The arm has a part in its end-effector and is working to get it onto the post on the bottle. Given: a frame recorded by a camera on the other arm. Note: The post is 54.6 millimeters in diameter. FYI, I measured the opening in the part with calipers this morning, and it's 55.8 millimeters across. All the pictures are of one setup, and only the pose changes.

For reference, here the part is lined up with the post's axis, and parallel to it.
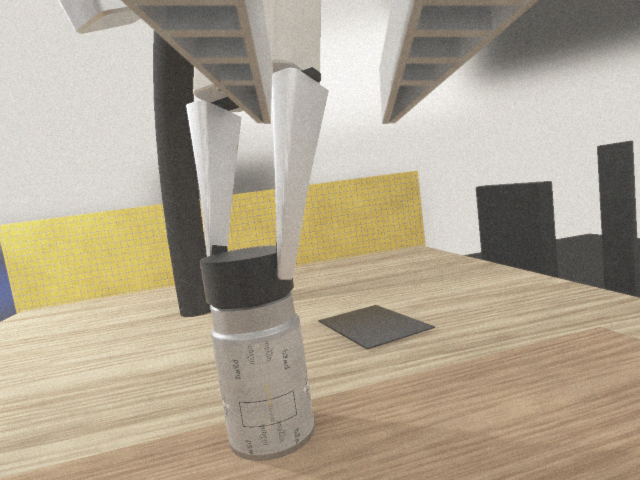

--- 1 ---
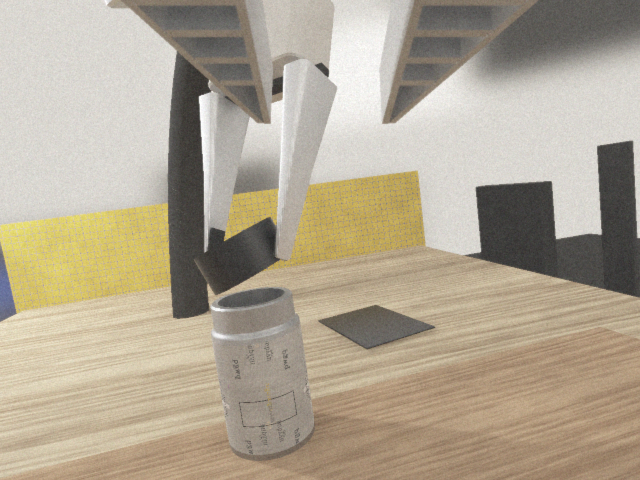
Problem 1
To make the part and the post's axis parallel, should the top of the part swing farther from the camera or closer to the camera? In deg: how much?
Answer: 6 deg closer
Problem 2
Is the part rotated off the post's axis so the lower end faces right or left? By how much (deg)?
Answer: 21 deg right
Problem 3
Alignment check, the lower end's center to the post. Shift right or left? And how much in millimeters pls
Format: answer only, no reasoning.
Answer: 3.6 mm left
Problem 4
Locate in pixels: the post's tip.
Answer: [251, 297]
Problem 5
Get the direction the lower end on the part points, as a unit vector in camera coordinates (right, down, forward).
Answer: [0.49, 0.87, 0.08]
